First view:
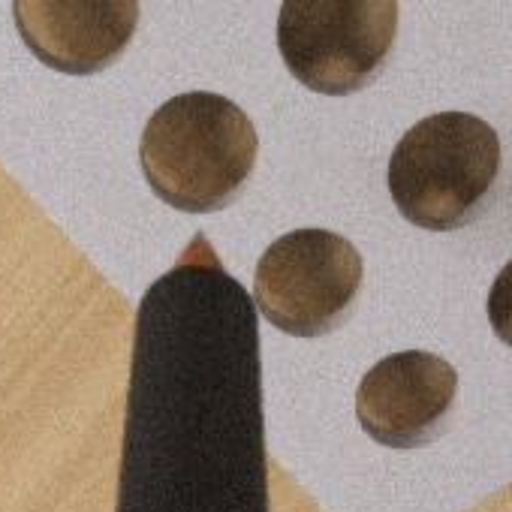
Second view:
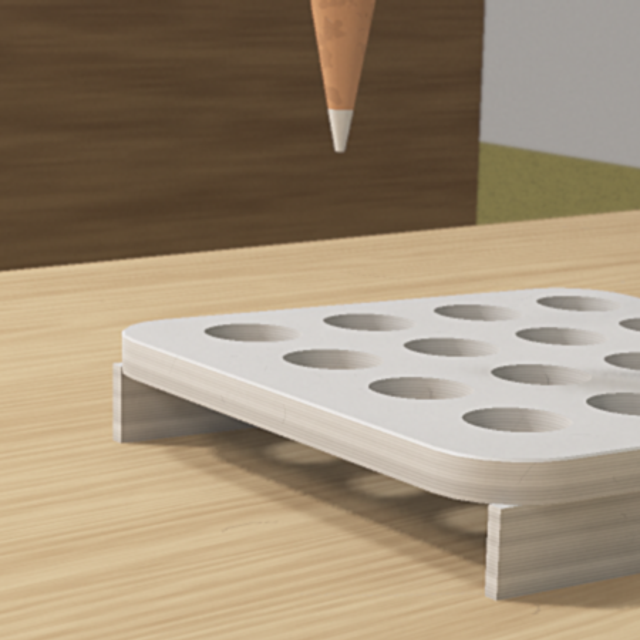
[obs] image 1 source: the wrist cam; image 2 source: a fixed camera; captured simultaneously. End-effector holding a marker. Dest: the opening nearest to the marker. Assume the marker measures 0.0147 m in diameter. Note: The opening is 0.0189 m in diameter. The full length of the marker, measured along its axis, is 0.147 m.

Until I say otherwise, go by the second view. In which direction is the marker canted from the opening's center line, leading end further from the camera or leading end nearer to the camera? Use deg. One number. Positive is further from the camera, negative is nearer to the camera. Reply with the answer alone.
0
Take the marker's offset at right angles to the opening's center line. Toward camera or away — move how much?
1 mm toward the camera.
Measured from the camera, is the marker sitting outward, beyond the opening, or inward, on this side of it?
Outward
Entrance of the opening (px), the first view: (199, 154)
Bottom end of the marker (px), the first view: (199, 235)
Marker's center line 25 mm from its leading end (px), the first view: (197, 308)
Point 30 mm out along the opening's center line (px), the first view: (199, 221)
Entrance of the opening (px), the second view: (333, 359)
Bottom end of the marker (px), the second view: (340, 150)
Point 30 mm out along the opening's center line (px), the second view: (337, 198)
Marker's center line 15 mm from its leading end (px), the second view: (341, 67)
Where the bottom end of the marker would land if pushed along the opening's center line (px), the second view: (334, 358)
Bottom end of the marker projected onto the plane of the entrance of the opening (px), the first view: (200, 146)
